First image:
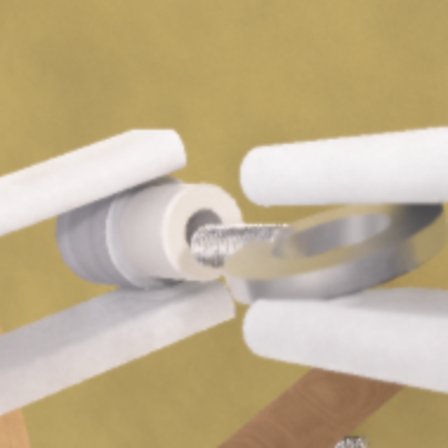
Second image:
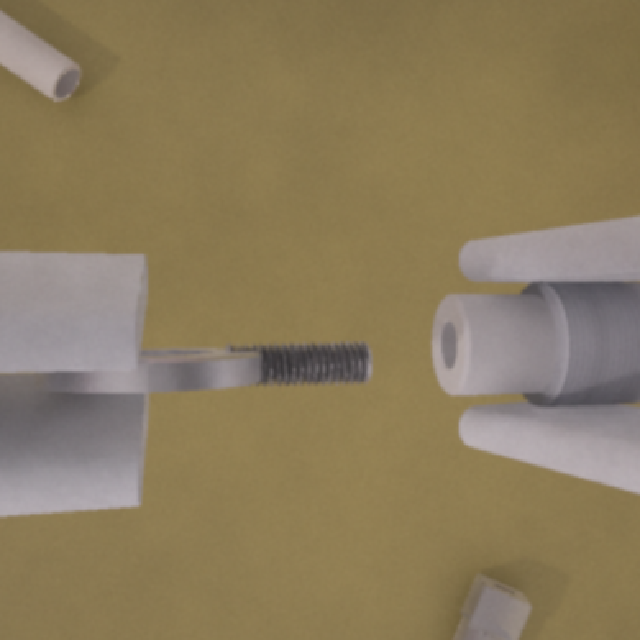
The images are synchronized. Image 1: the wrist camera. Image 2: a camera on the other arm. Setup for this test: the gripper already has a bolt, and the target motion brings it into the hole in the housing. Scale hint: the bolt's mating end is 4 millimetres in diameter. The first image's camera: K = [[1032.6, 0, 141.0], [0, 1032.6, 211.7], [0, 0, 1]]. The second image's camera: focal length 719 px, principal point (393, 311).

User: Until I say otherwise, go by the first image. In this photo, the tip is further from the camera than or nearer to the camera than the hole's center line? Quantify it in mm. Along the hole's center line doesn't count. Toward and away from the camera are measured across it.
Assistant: Nearer, 6.4 mm
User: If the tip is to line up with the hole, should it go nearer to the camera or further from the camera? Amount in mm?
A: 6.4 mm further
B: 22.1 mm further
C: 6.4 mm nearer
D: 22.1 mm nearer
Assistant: A
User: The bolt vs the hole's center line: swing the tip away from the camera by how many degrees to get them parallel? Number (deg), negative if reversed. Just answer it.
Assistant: 0
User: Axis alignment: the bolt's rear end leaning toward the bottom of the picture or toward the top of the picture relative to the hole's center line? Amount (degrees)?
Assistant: 0°
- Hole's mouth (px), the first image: (206, 232)
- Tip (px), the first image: (207, 246)
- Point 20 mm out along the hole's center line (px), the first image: (328, 234)
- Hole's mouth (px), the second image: (447, 344)
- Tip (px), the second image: (366, 362)
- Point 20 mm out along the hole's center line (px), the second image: (249, 347)
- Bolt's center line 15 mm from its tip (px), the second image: (193, 366)
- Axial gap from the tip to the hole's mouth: 10.2 mm
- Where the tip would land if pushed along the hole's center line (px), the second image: (471, 360)
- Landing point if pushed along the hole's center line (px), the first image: (153, 244)
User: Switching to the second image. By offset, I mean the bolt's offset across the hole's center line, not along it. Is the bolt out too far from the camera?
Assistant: No
